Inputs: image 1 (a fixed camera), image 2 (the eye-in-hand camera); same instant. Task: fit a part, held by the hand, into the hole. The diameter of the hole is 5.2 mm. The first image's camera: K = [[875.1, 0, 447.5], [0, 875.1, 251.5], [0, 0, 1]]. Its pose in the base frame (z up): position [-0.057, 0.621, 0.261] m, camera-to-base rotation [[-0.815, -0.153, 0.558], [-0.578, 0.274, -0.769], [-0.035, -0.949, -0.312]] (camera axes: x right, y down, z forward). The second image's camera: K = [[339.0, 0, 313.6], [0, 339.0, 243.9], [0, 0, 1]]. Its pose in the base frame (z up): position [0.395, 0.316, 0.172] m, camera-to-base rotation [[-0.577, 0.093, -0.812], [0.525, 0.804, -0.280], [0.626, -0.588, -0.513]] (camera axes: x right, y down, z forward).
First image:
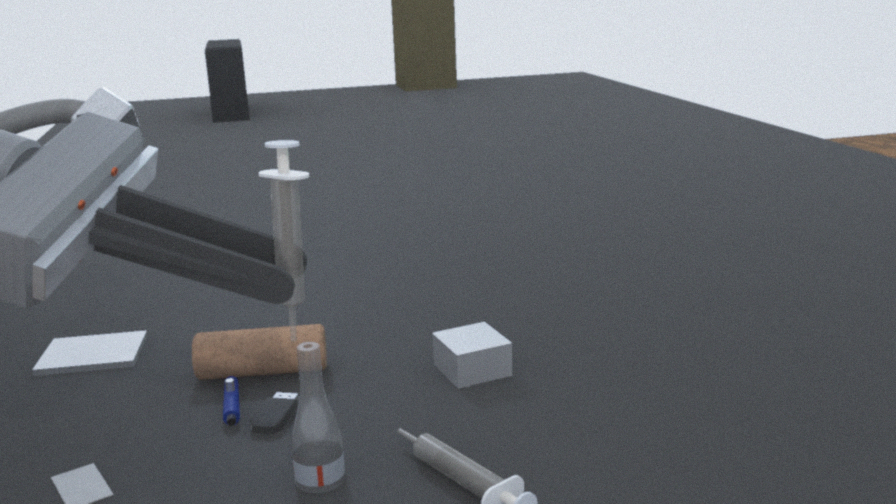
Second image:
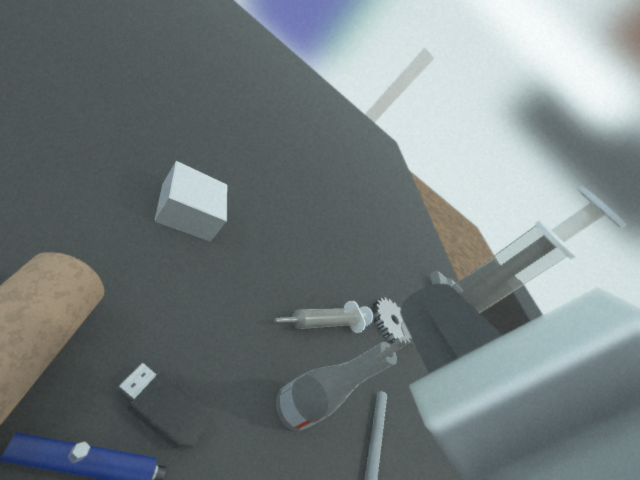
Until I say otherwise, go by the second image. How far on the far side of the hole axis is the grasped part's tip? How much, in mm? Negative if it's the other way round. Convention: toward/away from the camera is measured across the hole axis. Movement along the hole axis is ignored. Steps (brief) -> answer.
The second image: tip at [378, 358], hole at [389, 352]
The first image: tip at [293, 340], hole at [308, 346]
Let g be the gap along the axis, d the offset away from the second image's camera, and s the offset downward in the second image
s ≈ 0.0 mm
In the second image it looks -5.7 mm out along the axis: 0.85 g + 0.52 d = -5.7
In the first image it looks 3.8 mm out along the axis: 0.92 g - 0.32 d - 0.25 s = 3.8
Solving: g = 0.2 mm, d = -11.3 mm
Answer: -11.3

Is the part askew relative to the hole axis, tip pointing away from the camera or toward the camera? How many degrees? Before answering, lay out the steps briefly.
Tip at [378, 358]
50 mm back along its center line: [465, 298]
If it were straight, that would be at [471, 305]
The difference has a component of 0.9 px toward the camera
At about 0.79 px/mm, that's 0.9 / 0.79 = 1.1 mm
Its back end leans asin(1.1 / 50) = 1° that way, so its tip points away from the camera
Answer: 1° away

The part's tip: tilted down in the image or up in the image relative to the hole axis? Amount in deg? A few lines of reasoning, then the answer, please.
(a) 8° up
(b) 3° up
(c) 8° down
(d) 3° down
Tip at [378, 358]
50 mm back along its center line: [465, 298]
If it were straight, that would be at [471, 305]
The difference has a component of 8.3 px up in the image
At about 2.76 px/mm, that's 8.3 / 2.76 = 3.0 mm
Its back end leans asin(3.0 / 50) = 3° that way, so its tip points down in the image
Answer: d
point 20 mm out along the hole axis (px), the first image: [304, 309]
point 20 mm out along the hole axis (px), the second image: [421, 334]
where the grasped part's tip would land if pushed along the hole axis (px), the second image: [378, 358]
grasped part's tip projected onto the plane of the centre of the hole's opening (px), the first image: [293, 340]
